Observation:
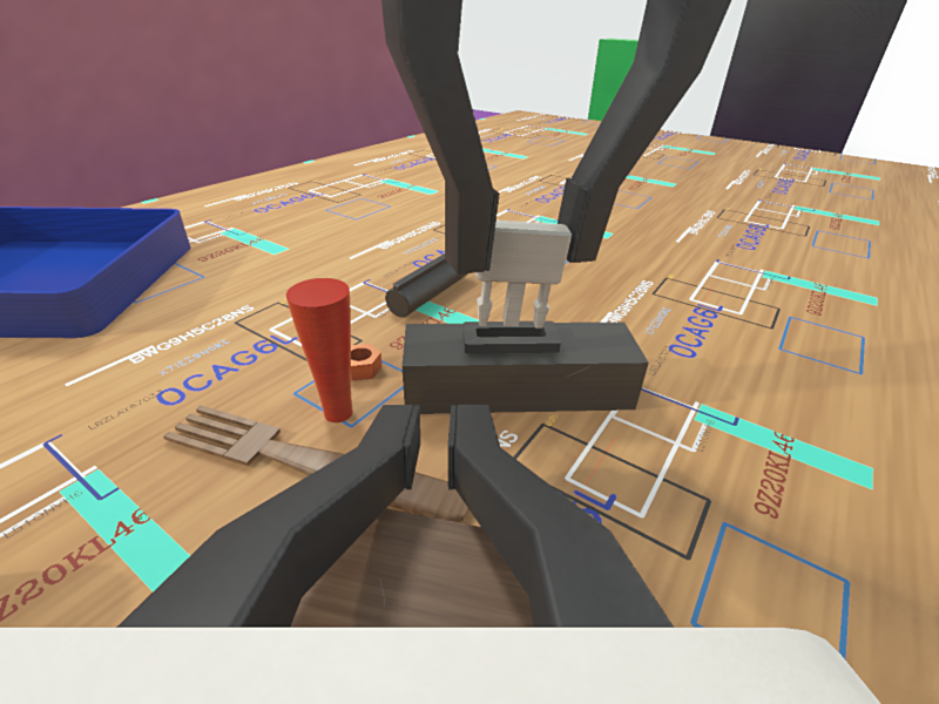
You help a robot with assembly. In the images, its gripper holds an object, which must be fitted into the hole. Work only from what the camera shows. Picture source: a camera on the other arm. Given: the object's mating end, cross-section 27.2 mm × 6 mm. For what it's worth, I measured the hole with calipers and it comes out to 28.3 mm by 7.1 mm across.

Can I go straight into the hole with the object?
Not yet. Tilt the object's top 4.1° to the left, pivoting on its leading end. Move the object 0.6 mm to the right and 6.1 mm away from the viewer. Then push it straight in.

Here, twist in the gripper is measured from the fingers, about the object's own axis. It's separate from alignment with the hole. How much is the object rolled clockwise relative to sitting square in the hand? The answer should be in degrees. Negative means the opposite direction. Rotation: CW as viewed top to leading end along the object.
17.6

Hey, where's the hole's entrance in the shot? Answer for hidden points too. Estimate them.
x=510, y=332

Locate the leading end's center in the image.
x=510, y=322

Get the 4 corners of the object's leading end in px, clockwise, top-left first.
x=478, y=317, x=539, y=319, x=542, y=328, x=479, y=325

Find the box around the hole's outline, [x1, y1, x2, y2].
[475, 327, 547, 337]

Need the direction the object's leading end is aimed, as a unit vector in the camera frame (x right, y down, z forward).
[-0.09, 0.81, 0.57]

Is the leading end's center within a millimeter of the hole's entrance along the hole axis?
No

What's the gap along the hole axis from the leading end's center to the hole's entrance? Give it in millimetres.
8.1 mm

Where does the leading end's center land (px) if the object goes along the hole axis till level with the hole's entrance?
x=508, y=340

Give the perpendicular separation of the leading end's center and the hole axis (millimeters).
6.1

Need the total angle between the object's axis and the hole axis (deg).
4.1
